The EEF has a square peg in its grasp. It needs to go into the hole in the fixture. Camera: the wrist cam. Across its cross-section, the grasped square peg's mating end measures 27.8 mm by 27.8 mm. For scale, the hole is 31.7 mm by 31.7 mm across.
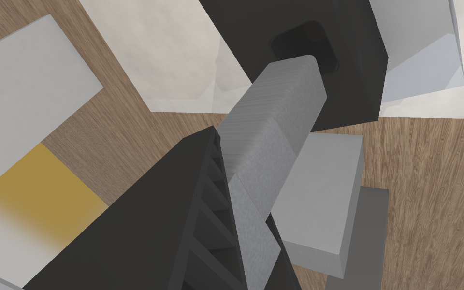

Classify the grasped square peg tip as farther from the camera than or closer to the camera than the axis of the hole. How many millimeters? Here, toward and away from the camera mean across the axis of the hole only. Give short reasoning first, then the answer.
Leading end at (296, 82), hole at (302, 55)
Gap along the axis ≈ 18.2 mm
Pushed straight in, it lands at (305, 64)
Its miss has a component of 6.5 px farther from the camera
Scale that way ≈ 1.57 px/mm
Offset = 6.5 / 1.57 = 4.1 mm
So: Farther, 4.1 mm

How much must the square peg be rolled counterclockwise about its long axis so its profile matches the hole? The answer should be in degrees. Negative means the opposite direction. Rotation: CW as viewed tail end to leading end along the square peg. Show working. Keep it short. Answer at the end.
Across its leading end, its midline runs from (288, 58) to (304, 103)
Matched to the hole, that would run from (285, 59) to (307, 103)
So it's rolled about 7° clockwise
So: 7

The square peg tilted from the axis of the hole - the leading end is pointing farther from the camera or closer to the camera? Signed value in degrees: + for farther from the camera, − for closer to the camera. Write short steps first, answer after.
Leading end at (296, 82)
50 mm back along its center line: (257, 143)
If it were straight, that would be at (264, 148)
The difference has a component of 0.5 px closer to the camera
At about 1.42 px/mm, that's 0.5 / 1.42 = 0.4 mm
Its tail end leans asin(0.4 / 50) = 0° that way
So: 0
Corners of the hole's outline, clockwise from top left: (266, 41), (317, 18), (340, 70), (291, 85)
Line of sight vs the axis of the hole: 33°
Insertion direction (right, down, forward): [0.41, -0.70, 0.58]
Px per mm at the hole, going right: 1.8
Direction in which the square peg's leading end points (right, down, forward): [0.47, -0.66, 0.58]
